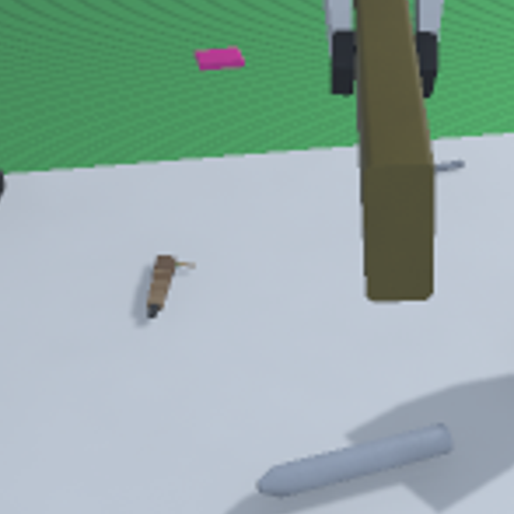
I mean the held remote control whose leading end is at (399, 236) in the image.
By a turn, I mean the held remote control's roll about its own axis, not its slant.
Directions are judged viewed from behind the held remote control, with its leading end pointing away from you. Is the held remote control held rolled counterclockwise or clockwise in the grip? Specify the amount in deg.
Clockwise, 4 degrees
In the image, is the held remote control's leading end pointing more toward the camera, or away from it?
Toward
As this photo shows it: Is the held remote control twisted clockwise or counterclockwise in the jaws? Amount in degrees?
Counterclockwise, 4 degrees
